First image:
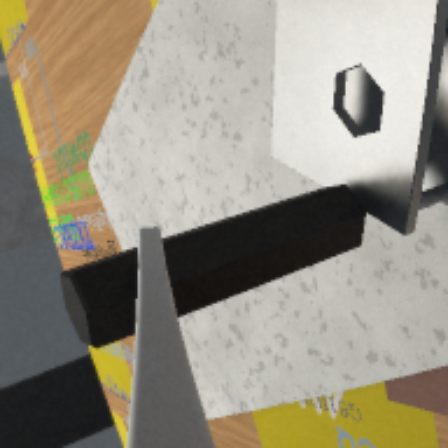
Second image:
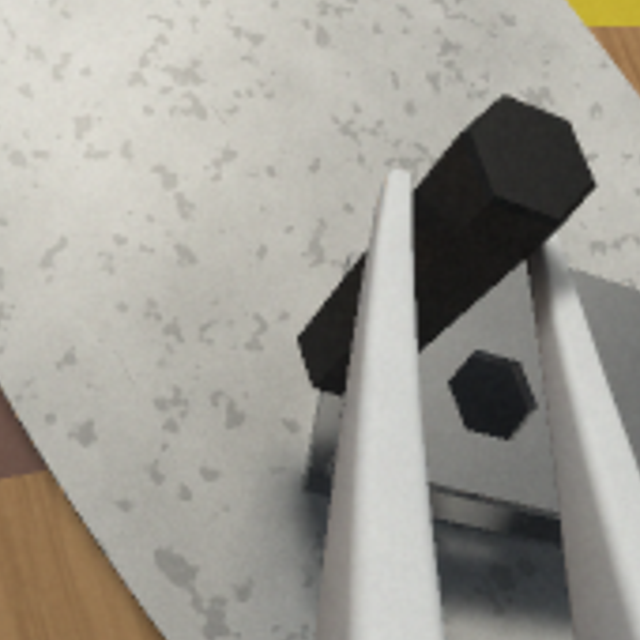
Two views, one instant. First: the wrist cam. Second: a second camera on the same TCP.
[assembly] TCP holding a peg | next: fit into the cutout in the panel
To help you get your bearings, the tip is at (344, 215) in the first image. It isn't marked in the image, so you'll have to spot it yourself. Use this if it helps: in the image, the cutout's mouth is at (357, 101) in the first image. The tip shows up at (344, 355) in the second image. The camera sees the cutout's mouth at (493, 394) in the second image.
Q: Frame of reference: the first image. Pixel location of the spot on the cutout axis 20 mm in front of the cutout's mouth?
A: (304, 113)

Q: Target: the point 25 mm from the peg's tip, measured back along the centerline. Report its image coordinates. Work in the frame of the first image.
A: (280, 237)

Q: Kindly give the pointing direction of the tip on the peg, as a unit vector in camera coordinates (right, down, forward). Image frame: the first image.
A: [0.83, -0.30, 0.47]

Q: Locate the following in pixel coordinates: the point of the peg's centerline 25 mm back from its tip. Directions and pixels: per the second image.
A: (383, 314)

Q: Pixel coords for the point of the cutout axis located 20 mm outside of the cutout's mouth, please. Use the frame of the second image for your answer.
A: (533, 368)

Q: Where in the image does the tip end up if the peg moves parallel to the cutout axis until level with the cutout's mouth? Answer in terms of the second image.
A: (341, 358)

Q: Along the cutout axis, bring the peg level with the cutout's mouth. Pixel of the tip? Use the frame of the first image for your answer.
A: (349, 213)

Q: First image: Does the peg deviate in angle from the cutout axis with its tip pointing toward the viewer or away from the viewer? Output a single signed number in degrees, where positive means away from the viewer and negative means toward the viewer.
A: 0

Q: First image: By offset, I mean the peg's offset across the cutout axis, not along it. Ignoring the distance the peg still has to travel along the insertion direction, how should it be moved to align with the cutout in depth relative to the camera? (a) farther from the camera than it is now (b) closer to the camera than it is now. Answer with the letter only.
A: b

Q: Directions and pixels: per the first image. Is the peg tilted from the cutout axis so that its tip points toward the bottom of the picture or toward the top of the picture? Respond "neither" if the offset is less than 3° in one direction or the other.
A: neither

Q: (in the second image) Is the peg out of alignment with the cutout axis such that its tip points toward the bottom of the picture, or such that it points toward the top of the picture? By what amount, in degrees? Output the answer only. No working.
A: 0°
